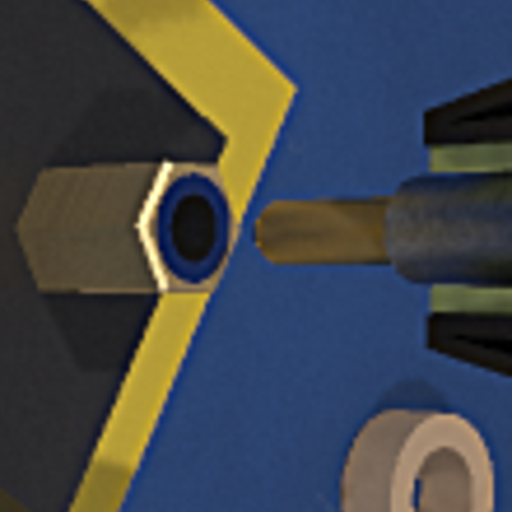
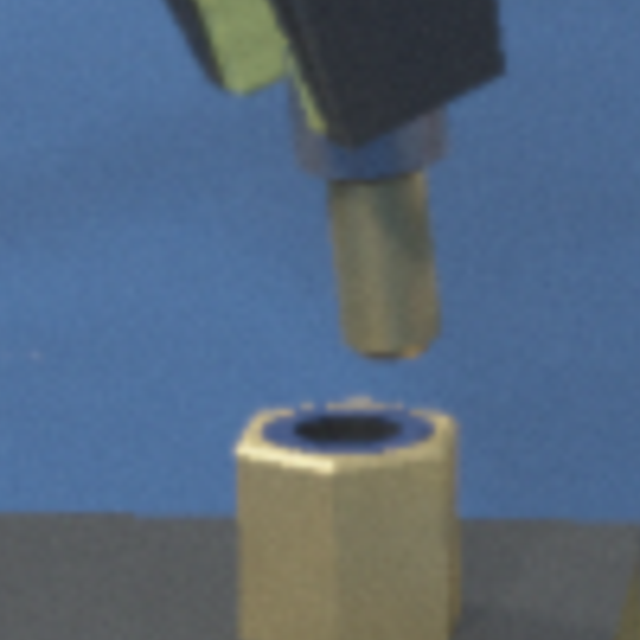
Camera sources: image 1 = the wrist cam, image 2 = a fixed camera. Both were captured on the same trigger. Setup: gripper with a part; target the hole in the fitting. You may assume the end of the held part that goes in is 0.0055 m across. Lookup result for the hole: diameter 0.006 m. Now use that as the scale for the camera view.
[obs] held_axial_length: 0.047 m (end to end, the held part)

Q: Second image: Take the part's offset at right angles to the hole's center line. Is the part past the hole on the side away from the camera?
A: Yes
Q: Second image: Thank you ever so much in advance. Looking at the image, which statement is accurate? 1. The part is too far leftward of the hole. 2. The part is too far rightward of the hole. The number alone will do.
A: 2
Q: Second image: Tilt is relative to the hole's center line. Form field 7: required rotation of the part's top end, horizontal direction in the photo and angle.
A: Right, 4.7°
